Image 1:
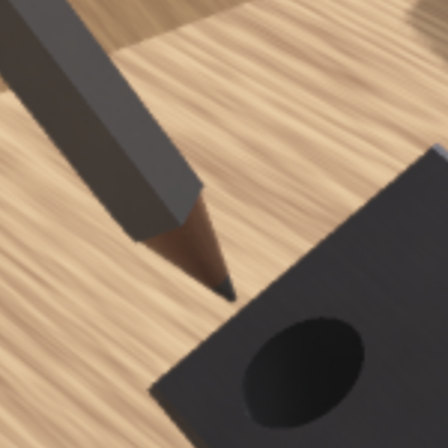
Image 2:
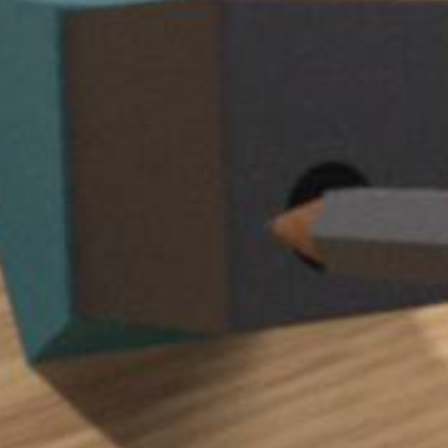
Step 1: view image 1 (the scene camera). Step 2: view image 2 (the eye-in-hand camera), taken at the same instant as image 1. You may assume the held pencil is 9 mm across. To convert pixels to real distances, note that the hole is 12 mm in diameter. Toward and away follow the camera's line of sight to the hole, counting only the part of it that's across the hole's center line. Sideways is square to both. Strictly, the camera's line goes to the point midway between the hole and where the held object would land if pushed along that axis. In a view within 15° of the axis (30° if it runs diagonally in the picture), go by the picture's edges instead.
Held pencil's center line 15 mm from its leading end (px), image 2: (355, 231)

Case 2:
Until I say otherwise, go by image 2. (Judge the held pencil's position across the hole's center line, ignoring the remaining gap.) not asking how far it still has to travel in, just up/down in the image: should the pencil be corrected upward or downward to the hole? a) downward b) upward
b

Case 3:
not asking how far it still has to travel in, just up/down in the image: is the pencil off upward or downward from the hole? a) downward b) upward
a
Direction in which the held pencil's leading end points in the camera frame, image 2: [-0.71, 0.01, 0.71]
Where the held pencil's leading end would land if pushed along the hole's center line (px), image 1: (247, 318)
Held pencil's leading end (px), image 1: (232, 299)
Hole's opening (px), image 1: (301, 372)

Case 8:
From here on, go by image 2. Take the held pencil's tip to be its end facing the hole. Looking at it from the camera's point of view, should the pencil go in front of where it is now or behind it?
behind
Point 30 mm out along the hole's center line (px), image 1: (133, 151)
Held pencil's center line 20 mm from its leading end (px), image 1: (122, 156)

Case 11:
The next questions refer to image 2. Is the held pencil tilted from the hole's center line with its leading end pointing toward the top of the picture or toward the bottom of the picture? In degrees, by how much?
0°
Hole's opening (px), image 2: (332, 217)
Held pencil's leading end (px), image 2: (267, 226)
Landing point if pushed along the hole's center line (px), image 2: (251, 225)
